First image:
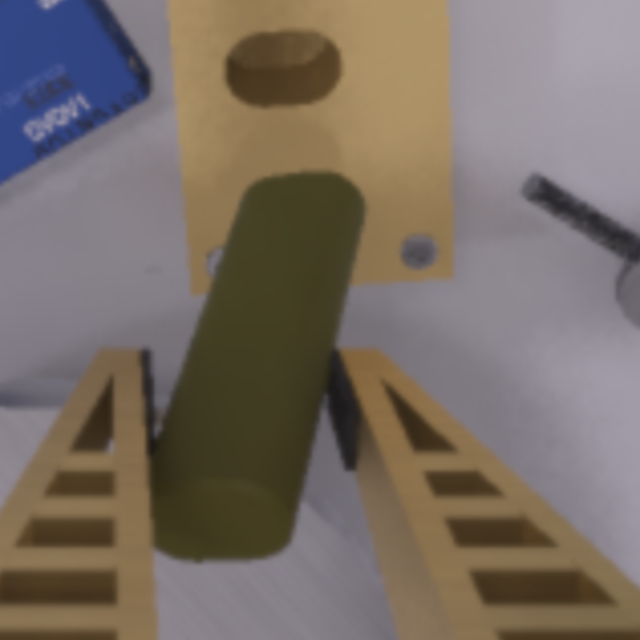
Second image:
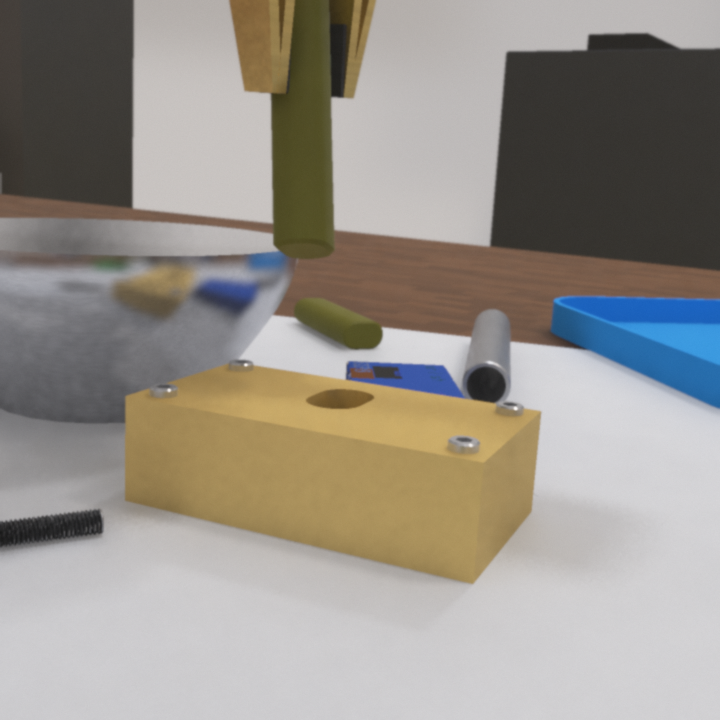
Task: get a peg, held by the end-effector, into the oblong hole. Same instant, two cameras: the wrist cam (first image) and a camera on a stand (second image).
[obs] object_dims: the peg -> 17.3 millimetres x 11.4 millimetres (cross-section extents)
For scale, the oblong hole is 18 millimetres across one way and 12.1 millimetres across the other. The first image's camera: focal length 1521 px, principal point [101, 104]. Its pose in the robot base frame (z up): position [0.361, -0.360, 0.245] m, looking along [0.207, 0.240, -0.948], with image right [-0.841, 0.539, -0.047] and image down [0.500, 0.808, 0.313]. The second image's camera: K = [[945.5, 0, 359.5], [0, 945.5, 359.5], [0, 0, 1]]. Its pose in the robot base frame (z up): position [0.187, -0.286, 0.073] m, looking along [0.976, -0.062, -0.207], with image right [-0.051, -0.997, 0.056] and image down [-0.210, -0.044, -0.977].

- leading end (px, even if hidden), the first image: [303, 204]
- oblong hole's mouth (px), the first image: [283, 69]
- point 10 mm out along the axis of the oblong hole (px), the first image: [287, 88]
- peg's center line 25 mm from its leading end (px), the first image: [270, 319]
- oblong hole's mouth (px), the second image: [340, 398]
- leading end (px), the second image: [304, 251]
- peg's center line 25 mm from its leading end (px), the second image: [302, 136]
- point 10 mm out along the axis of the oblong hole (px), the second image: [342, 352]
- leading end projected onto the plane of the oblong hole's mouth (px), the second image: [298, 391]
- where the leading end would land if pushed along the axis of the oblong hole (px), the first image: [287, 130]
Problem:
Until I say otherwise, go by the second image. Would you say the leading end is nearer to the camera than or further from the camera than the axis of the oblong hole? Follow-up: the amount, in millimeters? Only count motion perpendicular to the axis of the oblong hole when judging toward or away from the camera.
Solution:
4.3 mm further
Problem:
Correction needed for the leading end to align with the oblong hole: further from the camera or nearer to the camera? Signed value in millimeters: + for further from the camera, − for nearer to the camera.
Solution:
-4.3
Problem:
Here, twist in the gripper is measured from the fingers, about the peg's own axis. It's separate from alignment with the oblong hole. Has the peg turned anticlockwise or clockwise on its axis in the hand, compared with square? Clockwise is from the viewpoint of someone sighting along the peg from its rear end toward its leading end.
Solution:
anticlockwise
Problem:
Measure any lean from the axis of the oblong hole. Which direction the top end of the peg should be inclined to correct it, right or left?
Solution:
It should be inclined to the right.
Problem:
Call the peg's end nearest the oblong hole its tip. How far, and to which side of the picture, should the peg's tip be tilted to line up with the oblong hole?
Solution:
4° to the left
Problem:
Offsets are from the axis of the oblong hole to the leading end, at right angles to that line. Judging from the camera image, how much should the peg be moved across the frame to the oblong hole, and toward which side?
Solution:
9.1 mm toward the right
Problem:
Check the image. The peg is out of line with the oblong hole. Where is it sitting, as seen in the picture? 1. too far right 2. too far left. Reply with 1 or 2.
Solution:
2
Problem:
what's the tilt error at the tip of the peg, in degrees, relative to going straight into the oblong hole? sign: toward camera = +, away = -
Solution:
+18°
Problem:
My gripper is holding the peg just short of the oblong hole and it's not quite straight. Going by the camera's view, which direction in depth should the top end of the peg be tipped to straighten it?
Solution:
Toward the camera
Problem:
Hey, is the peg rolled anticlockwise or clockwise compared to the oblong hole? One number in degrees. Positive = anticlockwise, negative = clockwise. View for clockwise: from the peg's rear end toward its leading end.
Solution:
12
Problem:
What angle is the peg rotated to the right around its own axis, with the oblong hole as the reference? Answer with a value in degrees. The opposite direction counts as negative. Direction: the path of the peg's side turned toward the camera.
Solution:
12
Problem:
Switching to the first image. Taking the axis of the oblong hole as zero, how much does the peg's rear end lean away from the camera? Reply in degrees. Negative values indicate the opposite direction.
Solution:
10
